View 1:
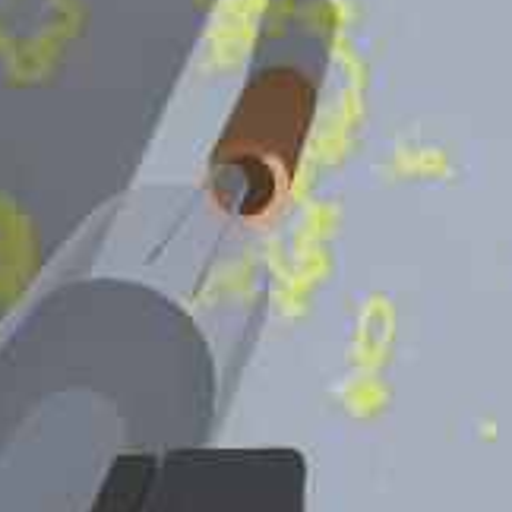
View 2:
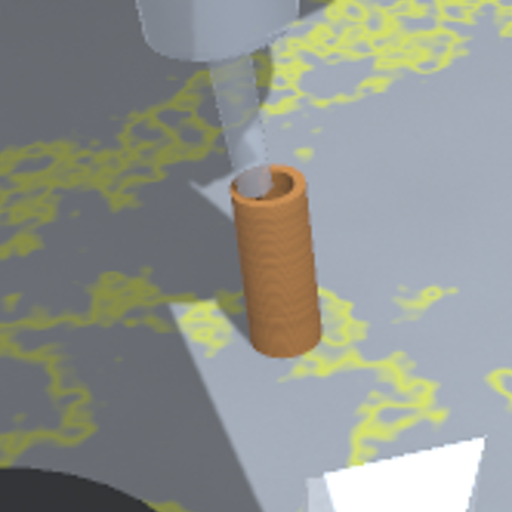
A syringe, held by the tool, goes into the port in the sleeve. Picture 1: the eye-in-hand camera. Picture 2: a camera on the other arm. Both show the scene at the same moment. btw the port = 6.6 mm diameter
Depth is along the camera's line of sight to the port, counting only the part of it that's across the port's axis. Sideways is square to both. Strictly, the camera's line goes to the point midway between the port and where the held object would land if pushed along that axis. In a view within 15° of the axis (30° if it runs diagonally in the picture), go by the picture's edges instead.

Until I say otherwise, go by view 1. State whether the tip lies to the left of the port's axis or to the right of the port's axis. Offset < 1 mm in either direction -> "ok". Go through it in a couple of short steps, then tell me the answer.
Tip at (227, 183), port at (244, 186)
Gap along the axis ≈ 0.3 mm
Pushed straight in, it lands at (228, 182)
Its miss has a component of 16.0 px to the left
Scale that way ≈ 9.48 px/mm
Offset = 16.0 / 9.48 = 1.7 mm
=> left

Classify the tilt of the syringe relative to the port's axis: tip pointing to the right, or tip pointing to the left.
right

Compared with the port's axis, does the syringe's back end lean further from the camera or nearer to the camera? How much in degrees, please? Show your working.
If it were straight, the syringe would be seen about 26° from end-on
It's seen about 24° from end-on
Its back end leans 26 - 24 = 2° nearer to the camera, so its tip points further from the camera
=> nearer, 2°
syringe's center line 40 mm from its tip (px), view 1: (98, 401)
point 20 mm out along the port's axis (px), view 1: (203, 286)
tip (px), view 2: (255, 187)
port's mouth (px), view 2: (267, 185)
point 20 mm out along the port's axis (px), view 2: (250, 43)
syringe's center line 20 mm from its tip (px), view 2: (226, 45)
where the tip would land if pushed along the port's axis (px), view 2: (255, 189)
